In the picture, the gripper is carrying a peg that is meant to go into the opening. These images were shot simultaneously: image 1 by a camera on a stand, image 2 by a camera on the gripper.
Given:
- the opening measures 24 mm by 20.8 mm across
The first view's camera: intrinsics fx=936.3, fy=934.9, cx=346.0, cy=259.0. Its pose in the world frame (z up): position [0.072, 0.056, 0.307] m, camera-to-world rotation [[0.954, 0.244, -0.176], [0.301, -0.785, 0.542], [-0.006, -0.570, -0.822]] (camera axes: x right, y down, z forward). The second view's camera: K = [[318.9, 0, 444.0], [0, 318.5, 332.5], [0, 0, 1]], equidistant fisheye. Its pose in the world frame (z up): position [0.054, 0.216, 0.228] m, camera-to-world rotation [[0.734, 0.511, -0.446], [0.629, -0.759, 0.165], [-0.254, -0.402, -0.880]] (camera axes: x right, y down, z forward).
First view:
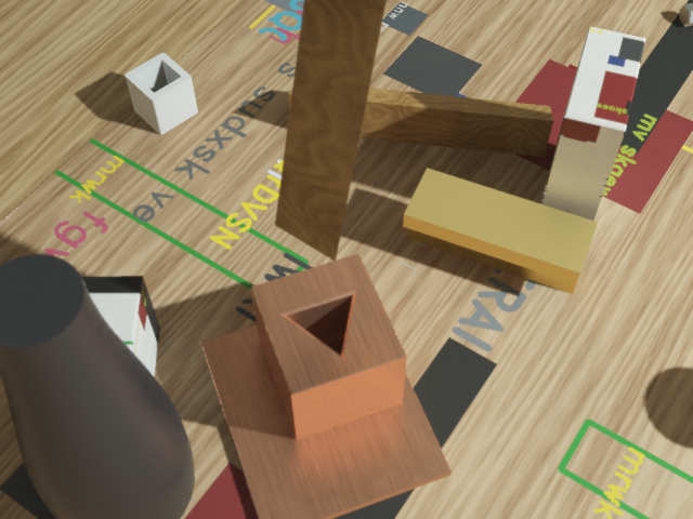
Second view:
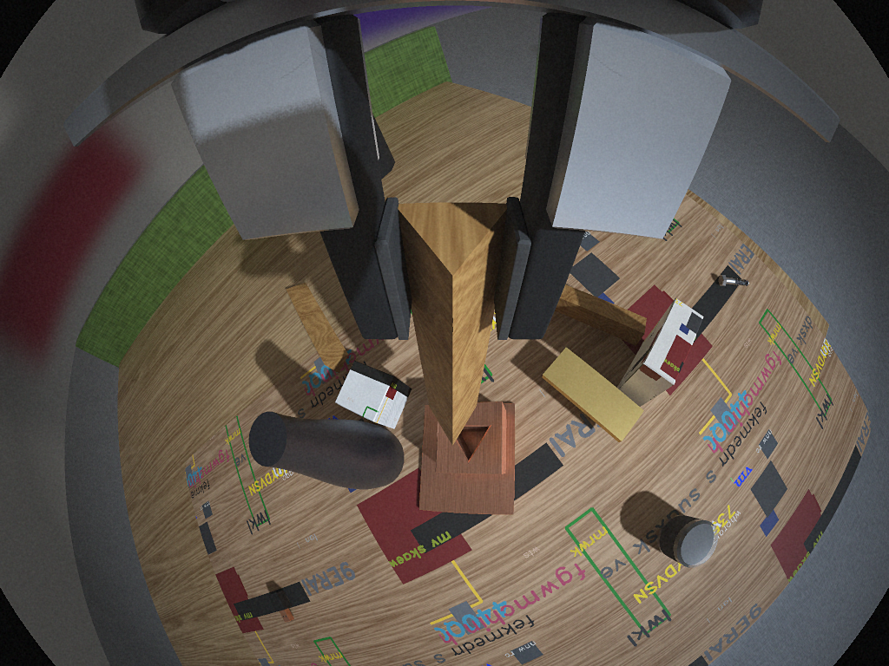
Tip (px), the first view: x=317, y=232
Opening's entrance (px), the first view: x=326, y=320
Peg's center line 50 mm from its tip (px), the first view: x=342, y=90
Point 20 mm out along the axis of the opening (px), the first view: x=325, y=287
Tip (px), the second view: x=452, y=419
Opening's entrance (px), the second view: x=468, y=437
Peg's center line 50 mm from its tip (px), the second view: x=452, y=373
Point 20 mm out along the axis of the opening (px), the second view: x=462, y=434
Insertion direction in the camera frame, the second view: [0.25, 0.40, 0.88]
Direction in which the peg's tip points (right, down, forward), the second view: [0.02, 0.54, 0.84]
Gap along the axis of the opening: 42.9 mm
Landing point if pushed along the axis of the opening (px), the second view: x=469, y=429
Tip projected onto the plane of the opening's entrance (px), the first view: x=321, y=308

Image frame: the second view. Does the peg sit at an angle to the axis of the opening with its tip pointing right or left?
Left

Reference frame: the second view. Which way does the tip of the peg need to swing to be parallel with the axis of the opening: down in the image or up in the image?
Up

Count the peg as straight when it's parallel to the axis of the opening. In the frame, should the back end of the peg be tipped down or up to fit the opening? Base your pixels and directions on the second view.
down

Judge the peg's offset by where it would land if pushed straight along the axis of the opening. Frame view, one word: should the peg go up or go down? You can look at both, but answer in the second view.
down

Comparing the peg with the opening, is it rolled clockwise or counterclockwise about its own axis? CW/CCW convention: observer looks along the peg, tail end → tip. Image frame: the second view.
Counterclockwise

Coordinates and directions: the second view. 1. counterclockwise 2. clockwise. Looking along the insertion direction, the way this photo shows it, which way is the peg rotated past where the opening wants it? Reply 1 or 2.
1

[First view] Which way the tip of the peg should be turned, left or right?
It should be turned to the right.

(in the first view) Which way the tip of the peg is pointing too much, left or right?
It points too much to the left.
